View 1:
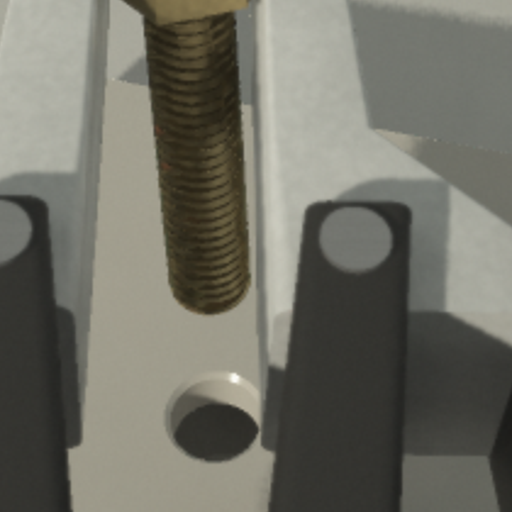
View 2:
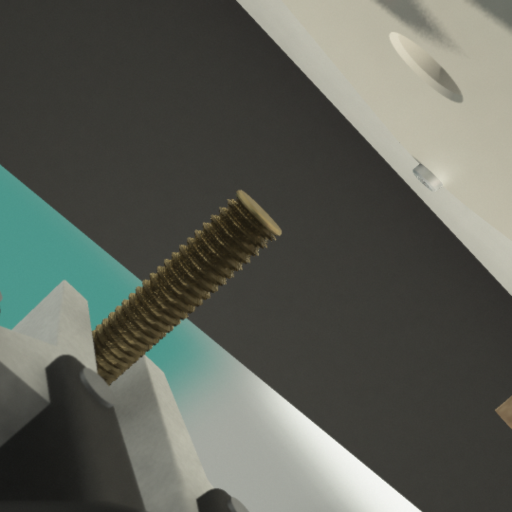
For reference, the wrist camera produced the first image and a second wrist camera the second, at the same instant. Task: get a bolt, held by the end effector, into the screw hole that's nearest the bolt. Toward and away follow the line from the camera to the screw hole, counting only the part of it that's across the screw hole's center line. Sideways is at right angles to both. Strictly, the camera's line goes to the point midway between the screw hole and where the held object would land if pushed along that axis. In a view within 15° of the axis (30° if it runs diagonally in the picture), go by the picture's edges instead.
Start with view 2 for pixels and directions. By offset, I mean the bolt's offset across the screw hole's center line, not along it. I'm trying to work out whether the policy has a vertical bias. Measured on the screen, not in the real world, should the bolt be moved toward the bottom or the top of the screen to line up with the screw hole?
Bottom
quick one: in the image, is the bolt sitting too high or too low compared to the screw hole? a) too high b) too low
a
